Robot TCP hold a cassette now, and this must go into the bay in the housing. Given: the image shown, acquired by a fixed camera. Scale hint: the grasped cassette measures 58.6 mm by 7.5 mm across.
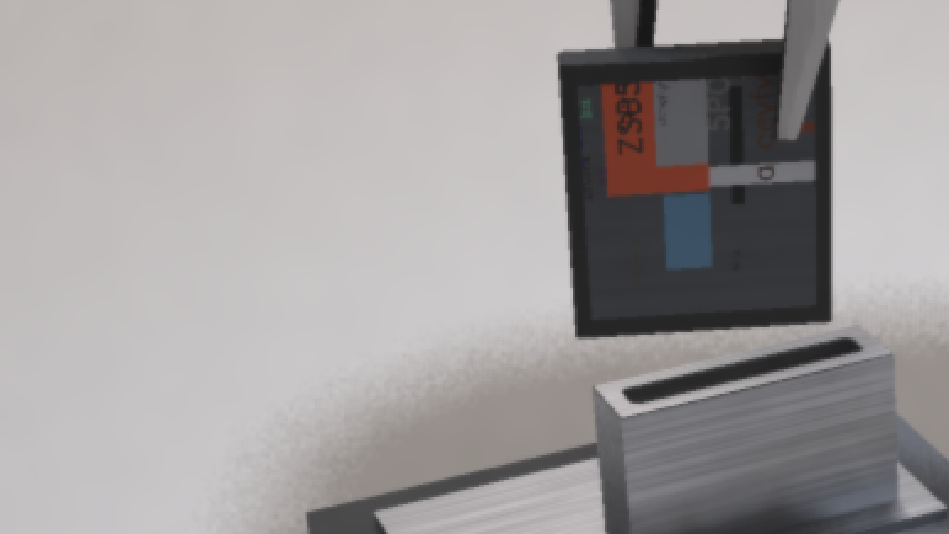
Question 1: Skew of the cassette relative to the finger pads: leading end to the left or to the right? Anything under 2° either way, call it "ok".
Left
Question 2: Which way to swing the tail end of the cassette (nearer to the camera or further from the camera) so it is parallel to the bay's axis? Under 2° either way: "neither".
Further
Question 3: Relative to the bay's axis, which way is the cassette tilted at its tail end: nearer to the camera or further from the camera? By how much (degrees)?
5° nearer
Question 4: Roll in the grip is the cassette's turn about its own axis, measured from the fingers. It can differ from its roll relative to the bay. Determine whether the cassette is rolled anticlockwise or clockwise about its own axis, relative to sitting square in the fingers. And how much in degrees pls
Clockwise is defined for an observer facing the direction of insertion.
29° anticlockwise
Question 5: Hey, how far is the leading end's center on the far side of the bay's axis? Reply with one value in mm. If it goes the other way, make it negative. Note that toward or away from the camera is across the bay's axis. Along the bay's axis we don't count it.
-22
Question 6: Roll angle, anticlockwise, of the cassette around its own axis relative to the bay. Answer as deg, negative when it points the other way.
-18
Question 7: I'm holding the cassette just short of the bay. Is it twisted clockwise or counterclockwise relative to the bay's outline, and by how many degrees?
Clockwise, 18 degrees.
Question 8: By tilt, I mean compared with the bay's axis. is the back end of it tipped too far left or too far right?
right
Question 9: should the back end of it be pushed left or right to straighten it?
left
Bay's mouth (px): (743, 369)
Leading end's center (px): (703, 323)
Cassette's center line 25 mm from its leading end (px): (700, 225)
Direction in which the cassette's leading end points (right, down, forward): [0.01, 0.81, 0.59]
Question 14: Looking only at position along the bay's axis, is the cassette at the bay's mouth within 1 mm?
No
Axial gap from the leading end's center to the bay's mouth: 23 mm
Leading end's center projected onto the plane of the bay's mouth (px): (709, 413)
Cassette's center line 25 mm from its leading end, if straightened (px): (696, 221)
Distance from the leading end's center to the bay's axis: 24 mm
